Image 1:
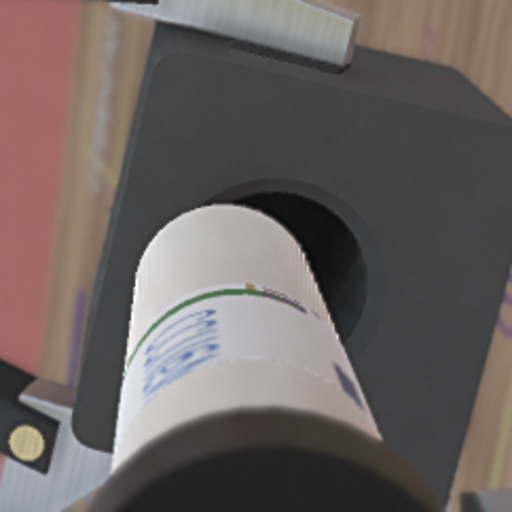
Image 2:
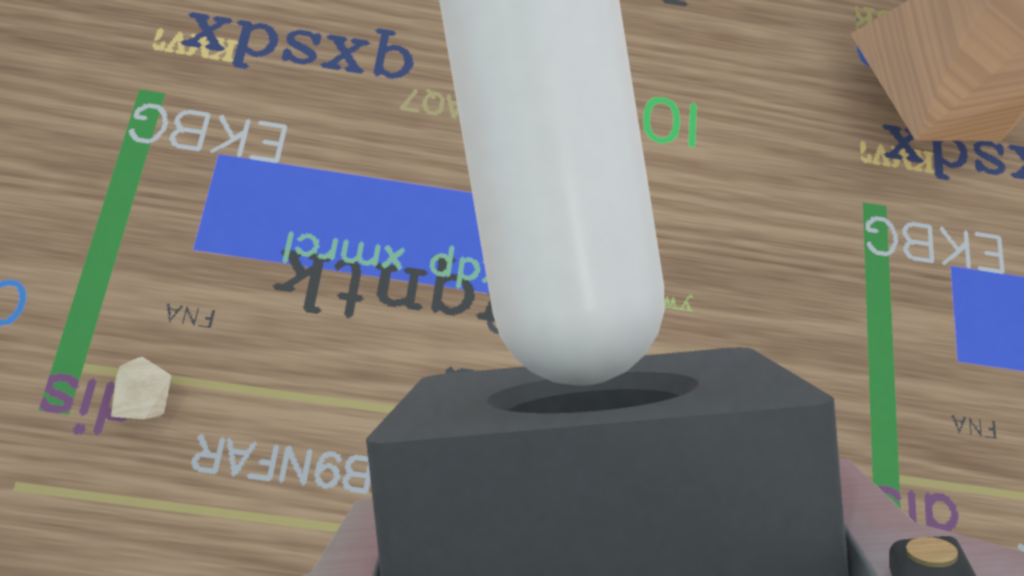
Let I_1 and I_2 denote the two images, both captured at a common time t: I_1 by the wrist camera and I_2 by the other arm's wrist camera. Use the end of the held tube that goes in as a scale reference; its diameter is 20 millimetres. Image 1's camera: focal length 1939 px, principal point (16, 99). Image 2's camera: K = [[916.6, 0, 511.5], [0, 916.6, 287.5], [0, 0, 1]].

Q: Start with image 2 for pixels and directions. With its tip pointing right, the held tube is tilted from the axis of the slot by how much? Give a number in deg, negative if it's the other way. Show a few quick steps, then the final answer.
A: Tip at (591, 381)
30 mm back along its center line: (549, 126)
If it were straight, that would be at (566, 124)
The difference has a component of 17.6 px left
At about 8.73 px/mm, that's 17.6 / 8.73 = 2.0 mm
Its rear end leans asin(2.0 / 30) = 4° that way, so its tip points right
Answer: +4

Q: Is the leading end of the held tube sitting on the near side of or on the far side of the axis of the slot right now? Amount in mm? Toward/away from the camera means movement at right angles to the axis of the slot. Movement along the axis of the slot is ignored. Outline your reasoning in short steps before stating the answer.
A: Image 2: tip at (591, 381), slot at (591, 390)
Image 1: tip at (221, 278), slot at (274, 287)
Let g be the gap along the axis, d the offset away from image 2's camera, and s the offset to the right in image 2
s ≈ 0.1 mm
In image 2 it looks 1.0 mm out along the axis: 0.98 g + 0.17 d = 1.0
In image 1 it looks -5.9 mm across the axis (right is positive): 0.89 d - 0.46 s = -5.9
Solving: g = 2.2 mm, d = -6.6 mm
Answer: near side, 6.6 mm

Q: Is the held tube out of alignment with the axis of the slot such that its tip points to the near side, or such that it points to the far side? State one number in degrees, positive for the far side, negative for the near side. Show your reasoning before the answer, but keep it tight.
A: If it were straight, the held tube would be seen about 81° from end-on
It's seen about 79° from end-on
Its rear end leans 81 - 79 = 2° to the near side, so its tip points to the far side
Answer: +2
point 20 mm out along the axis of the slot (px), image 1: (285, 332)
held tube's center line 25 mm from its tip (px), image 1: (227, 319)
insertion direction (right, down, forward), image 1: [0.08, -0.15, 0.99]
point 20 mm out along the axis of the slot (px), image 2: (576, 230)
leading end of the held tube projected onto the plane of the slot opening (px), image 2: (593, 400)
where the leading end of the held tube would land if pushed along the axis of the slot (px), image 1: (221, 274)
